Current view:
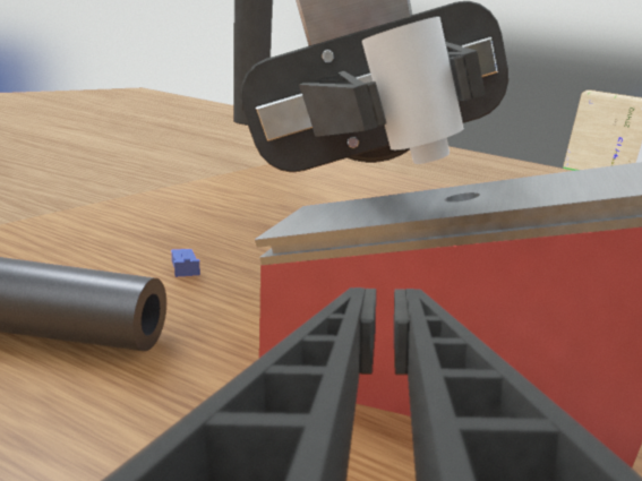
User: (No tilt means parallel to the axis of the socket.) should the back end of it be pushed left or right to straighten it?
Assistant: right
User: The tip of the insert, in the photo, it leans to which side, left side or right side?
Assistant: right
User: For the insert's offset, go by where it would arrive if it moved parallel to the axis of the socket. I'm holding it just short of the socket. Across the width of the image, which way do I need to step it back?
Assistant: To the right.
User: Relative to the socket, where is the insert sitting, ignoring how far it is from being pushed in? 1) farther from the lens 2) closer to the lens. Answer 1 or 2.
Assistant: 2
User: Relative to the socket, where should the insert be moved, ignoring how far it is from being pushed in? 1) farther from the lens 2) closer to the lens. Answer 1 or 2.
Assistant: 1
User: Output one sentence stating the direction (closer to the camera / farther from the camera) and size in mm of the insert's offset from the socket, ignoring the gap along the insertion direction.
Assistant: The insert is 11.0 mm closer to the camera.
